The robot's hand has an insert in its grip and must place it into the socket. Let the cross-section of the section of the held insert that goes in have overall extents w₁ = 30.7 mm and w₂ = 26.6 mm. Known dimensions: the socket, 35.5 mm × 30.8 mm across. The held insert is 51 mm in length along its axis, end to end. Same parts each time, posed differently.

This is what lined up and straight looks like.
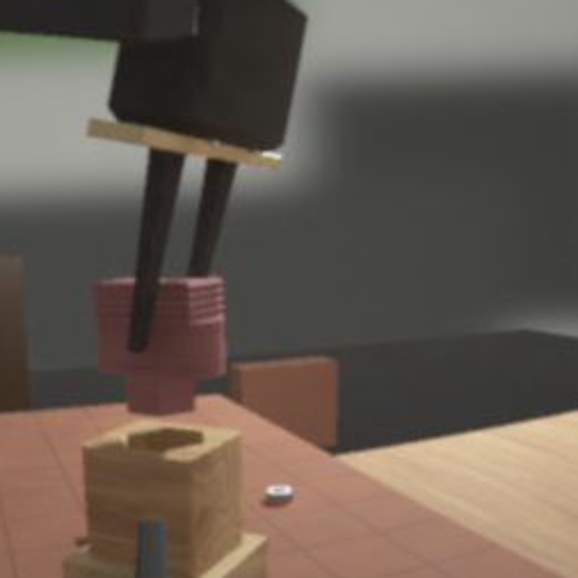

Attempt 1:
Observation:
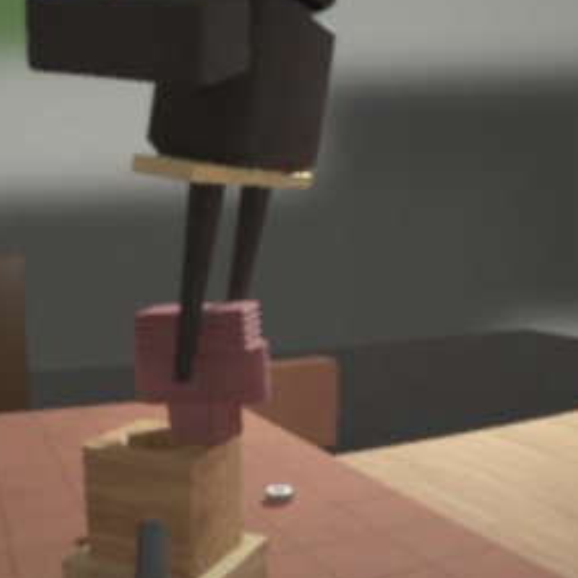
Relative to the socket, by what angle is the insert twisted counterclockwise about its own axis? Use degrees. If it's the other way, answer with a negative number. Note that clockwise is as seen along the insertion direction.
13
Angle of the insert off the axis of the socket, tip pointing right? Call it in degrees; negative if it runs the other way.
3
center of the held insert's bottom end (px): (205, 434)

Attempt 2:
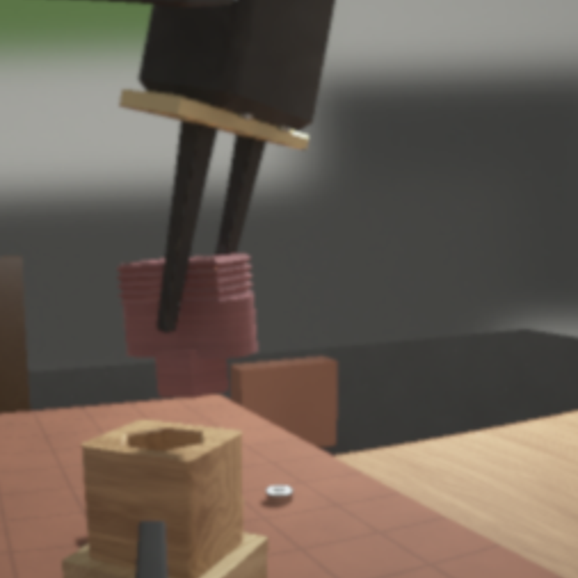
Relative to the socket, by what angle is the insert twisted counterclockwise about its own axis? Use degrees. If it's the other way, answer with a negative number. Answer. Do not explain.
-1
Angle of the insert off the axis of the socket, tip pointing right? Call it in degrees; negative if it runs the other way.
3
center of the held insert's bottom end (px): (193, 390)

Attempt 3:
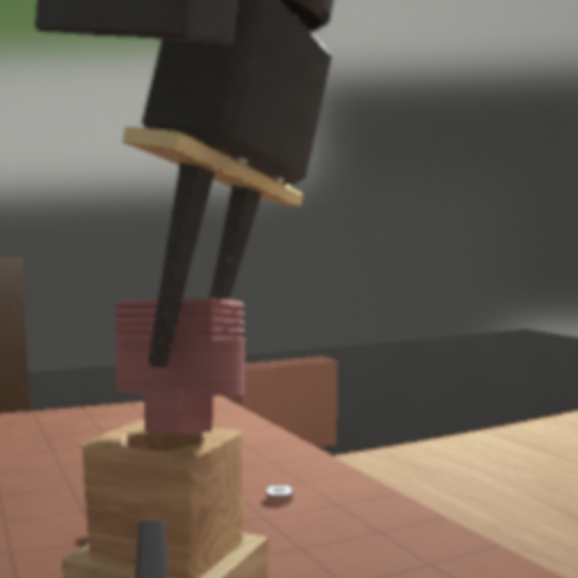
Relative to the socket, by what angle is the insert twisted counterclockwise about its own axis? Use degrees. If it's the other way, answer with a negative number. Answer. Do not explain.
0
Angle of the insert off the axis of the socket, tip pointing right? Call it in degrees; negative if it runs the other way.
-2
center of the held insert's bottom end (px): (178, 430)

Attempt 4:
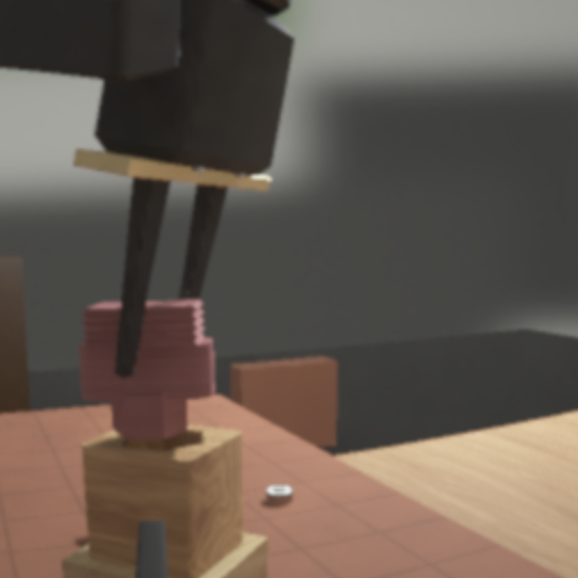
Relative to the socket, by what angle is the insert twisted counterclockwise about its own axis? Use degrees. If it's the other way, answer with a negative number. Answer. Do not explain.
24
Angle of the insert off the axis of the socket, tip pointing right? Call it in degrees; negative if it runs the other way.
1
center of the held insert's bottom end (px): (150, 430)

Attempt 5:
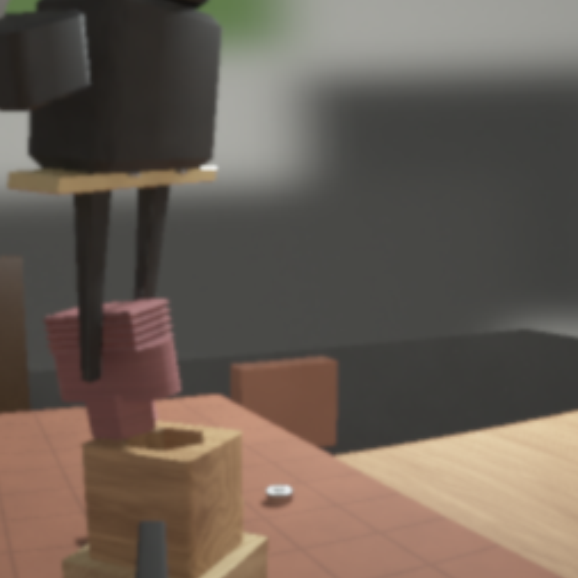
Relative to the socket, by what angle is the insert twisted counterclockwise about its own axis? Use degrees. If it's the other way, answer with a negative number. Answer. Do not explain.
0
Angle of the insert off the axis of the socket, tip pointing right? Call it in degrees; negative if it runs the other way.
7
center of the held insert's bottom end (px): (125, 429)

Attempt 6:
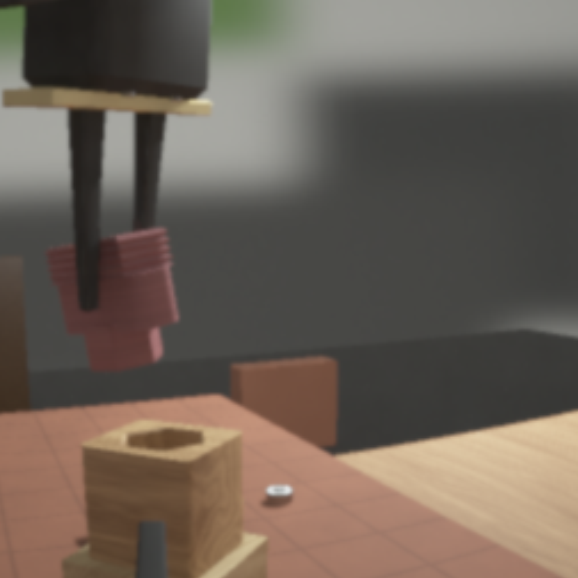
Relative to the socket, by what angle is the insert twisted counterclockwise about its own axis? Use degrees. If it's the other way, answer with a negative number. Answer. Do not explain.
-11
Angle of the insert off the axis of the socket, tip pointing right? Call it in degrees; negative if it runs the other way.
9
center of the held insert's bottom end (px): (127, 363)

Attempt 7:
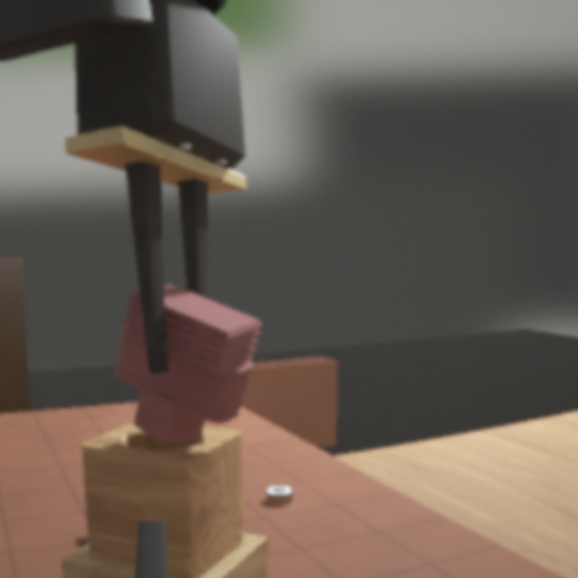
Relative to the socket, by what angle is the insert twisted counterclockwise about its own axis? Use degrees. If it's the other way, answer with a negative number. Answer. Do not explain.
-1
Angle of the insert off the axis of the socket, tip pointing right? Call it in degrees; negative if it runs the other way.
-14
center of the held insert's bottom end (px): (167, 425)
